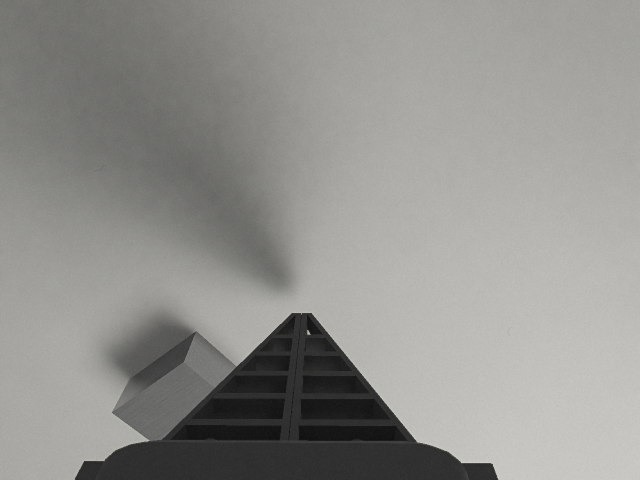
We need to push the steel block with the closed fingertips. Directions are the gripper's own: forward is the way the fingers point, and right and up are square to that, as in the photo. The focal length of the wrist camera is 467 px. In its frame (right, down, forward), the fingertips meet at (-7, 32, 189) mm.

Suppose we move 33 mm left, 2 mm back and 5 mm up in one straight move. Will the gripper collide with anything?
No

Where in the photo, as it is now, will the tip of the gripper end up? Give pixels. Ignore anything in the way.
(218, 312)
